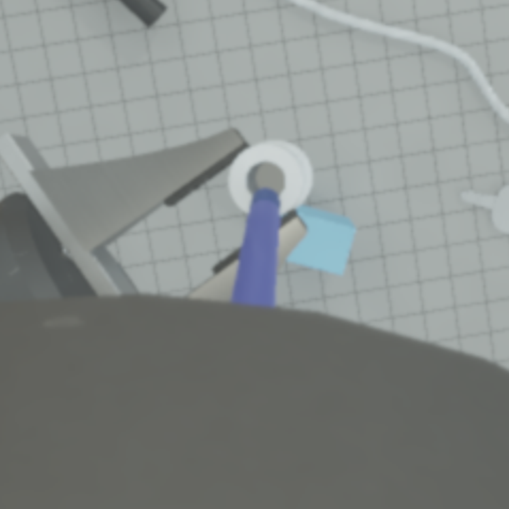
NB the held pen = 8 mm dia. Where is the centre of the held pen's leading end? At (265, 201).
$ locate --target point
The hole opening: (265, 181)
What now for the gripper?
Tilt the held pen's tail end 3° left and 10° up in the image, pivoting on its leading end. Shift the held pen 5.4 mm up in the image. Then guide it straight in.
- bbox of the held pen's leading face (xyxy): [254, 190, 277, 212]
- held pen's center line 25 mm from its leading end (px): (262, 226)
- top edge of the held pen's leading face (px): (265, 190)
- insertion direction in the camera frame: [0.08, 0.00, 1.00]
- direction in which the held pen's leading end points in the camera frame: [0.02, -0.18, 0.98]
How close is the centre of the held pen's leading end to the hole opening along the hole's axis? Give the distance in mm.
Unclear from nearly end-on: about 0 to 6 mm. A look from the side would settle it.
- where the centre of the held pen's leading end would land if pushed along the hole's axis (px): (266, 201)
